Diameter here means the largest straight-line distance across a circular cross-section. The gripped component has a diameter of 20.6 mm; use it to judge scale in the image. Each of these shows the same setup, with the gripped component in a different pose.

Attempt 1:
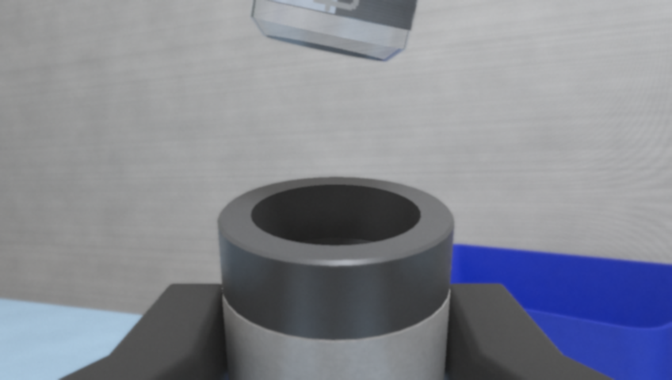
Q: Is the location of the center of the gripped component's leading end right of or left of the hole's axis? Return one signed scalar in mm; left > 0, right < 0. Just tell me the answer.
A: 1

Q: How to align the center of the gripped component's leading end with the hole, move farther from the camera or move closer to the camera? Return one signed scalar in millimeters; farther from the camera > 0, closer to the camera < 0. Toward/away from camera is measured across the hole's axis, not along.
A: -6

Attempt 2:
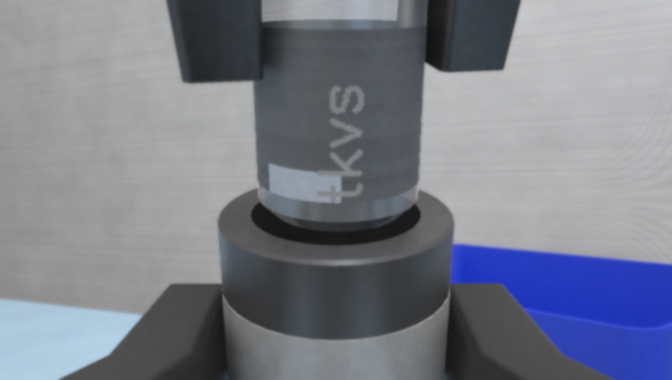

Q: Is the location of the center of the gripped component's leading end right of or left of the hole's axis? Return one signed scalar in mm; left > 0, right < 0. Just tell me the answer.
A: 0

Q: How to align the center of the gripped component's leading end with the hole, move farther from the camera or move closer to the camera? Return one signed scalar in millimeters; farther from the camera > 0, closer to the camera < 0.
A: 0
